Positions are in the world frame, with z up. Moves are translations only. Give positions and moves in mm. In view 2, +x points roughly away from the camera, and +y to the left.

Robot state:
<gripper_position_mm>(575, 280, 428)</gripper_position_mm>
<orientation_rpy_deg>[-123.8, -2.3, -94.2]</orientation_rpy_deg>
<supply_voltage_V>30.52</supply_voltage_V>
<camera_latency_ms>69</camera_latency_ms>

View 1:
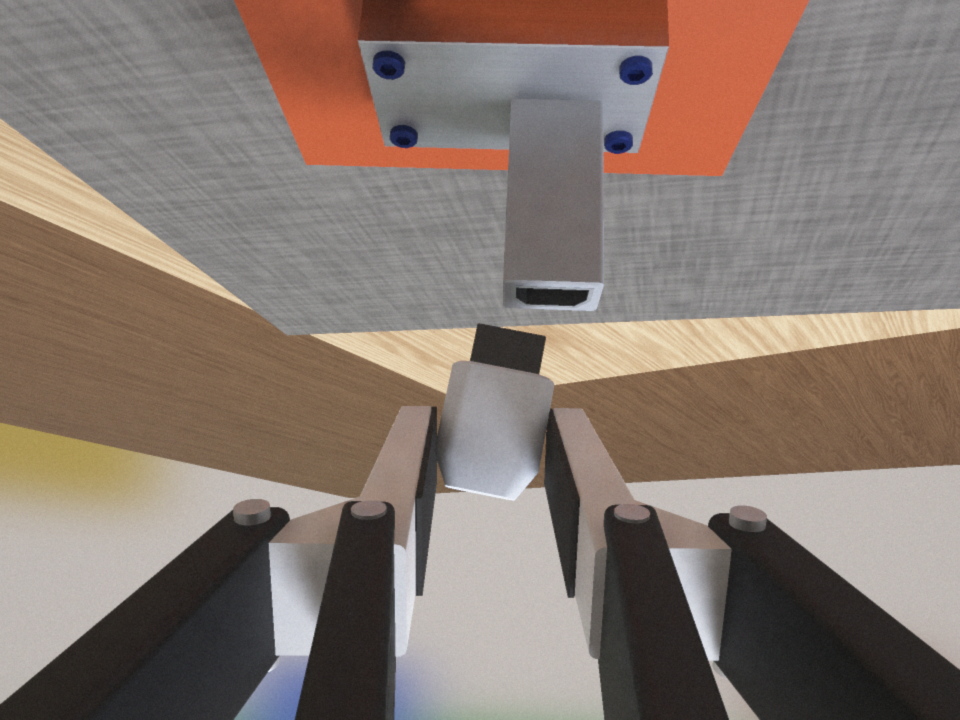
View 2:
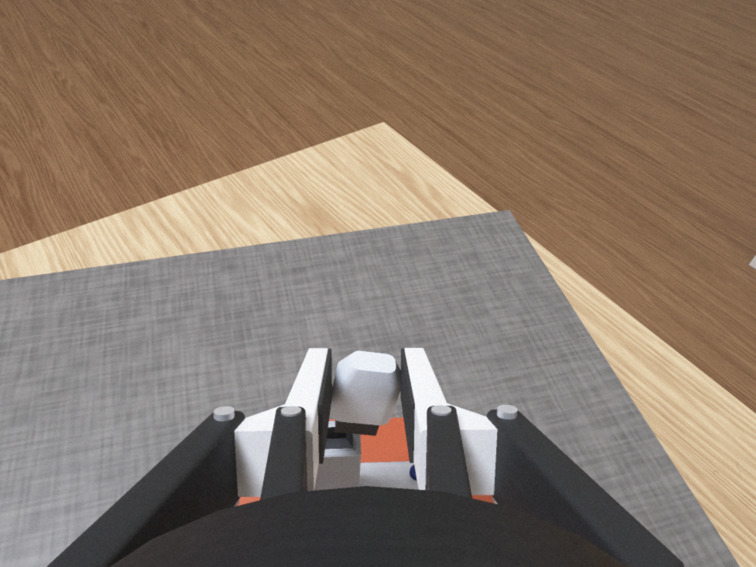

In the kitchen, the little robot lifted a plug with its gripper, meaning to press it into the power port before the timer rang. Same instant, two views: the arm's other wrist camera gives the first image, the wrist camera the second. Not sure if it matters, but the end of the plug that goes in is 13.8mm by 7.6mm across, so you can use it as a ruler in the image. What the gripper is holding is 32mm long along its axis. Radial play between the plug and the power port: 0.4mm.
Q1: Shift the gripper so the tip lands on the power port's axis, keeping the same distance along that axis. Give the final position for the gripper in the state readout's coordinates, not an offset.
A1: (575, 288, 428)

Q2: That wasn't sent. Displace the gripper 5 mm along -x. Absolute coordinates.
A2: (570, 280, 428)
